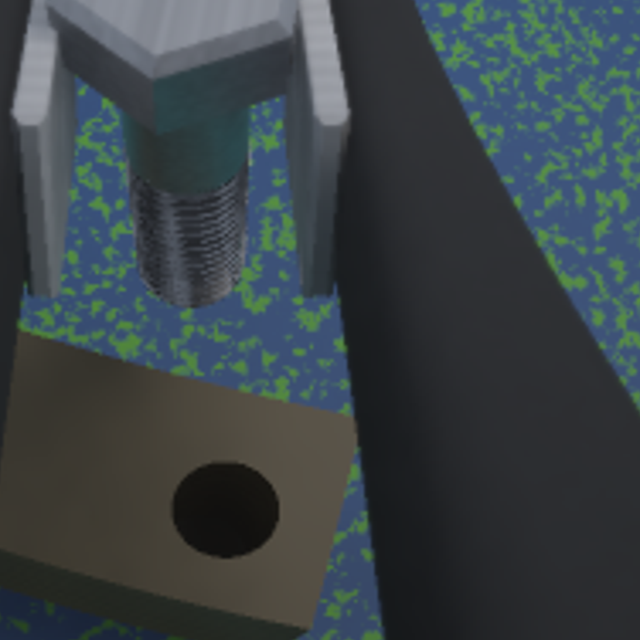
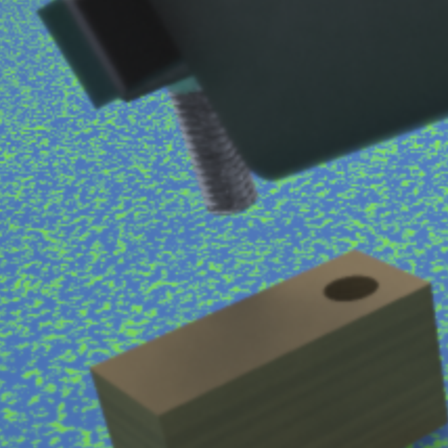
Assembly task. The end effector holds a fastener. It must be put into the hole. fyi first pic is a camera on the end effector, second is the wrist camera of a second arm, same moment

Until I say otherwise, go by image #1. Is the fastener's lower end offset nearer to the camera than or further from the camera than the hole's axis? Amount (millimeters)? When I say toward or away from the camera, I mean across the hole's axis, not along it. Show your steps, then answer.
Image #1: lower end at (191, 262), hole at (225, 509)
Image #2: lower end at (232, 203), hole at (350, 288)
Let g be the gap along the axis, d the offset away from image #1's camera, and s the offset to the right in image #1
s ≈ -10.2 mm
In image #1 it looks 19.9 mm out along the axis: 0.23 g + 0.96 d + 0.16 s = 19.9
In image #2 it looks 18.4 mm out along the axis: 0.89 g + 0.38 d + 0.23 s = 18.4
Solving: g = 15.3 mm, d = 18.8 mm
Final answer: 18.8 mm further
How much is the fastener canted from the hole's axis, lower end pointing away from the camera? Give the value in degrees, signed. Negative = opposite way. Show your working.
If it were straight, the fastener would be seen about 23° from end-on
It's seen about 24° from end-on
Its back end leans 24 - 23 = 1° further from the camera, so its lower end points nearer to the camera
Final answer: -1
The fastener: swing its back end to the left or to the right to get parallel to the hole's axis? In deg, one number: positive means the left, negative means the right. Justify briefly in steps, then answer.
Lower end at (191, 262)
30 mm back along its center line: (185, 101)
If it were straight, that would be at (223, 112)
The difference has a component of 39.6 px to the left
At about 13.5 px/mm, that's 39.6 / 13.5 = 2.9 mm
Its back end leans asin(2.9 / 30) = 6° that way, so its lower end points to the right
Final answer: -6
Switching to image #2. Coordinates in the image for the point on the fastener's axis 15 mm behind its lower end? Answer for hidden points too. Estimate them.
(208, 128)
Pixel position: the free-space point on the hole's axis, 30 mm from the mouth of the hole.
(325, 132)
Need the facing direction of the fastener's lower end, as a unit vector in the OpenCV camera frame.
[0.15, 0.81, 0.56]
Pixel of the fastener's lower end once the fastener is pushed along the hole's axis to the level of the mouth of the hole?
(248, 278)
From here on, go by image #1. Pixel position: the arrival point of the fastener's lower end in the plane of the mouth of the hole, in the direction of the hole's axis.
(179, 316)
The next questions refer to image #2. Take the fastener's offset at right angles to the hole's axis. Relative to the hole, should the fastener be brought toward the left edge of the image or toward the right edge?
It should be brought toward the right edge.
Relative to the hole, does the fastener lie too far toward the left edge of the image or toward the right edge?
It lies too far toward the left edge.
